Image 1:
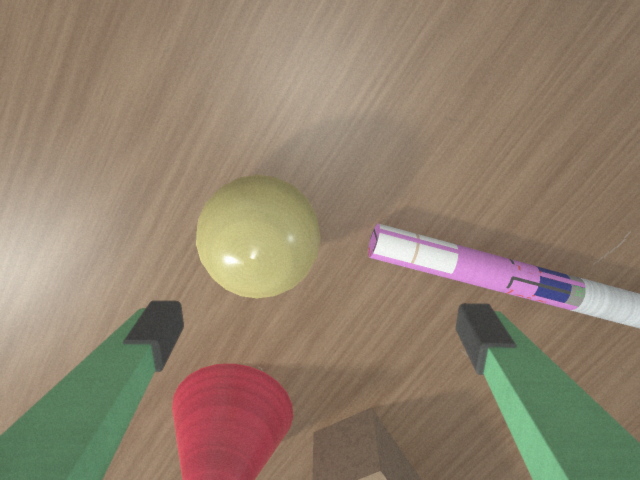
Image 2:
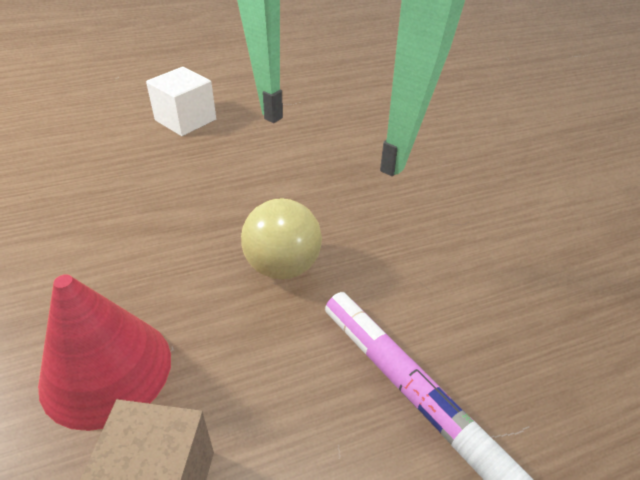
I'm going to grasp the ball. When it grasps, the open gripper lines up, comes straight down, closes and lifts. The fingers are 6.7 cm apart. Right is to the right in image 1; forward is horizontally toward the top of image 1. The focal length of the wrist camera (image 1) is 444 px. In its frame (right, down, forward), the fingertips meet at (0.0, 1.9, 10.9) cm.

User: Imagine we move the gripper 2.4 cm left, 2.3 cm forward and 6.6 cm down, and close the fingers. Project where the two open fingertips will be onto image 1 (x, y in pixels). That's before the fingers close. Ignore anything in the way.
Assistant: (162, 158) and (347, 160)

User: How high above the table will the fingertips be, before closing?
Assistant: 3.4 cm

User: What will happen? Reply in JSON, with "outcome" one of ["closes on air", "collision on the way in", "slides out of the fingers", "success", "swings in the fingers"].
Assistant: {"outcome": "closes on air"}
